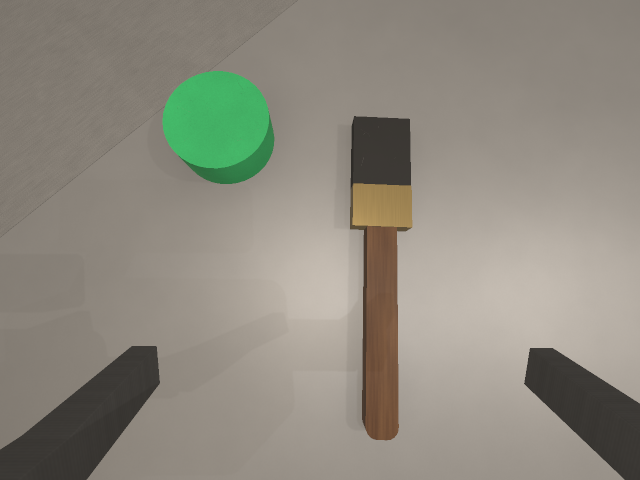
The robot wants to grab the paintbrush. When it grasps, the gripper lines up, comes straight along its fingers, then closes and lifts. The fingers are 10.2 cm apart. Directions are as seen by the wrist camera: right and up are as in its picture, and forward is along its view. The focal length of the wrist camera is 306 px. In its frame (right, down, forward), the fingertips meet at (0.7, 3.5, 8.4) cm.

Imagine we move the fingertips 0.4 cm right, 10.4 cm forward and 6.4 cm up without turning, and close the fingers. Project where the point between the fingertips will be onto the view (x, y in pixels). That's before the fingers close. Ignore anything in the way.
(337, 192)

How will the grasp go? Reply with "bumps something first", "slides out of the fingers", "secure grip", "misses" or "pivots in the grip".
secure grip

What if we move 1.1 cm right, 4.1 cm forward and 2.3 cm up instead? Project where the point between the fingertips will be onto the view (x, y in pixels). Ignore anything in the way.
(364, 268)

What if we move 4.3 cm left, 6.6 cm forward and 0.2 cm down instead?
(246, 315)

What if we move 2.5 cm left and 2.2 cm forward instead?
(270, 339)

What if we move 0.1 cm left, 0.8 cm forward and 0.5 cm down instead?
(340, 370)

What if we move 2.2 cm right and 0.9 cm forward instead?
(415, 353)

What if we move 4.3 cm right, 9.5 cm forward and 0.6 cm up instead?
(406, 289)

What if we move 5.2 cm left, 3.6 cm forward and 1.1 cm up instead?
(206, 301)

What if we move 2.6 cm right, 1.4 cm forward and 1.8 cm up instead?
(421, 291)
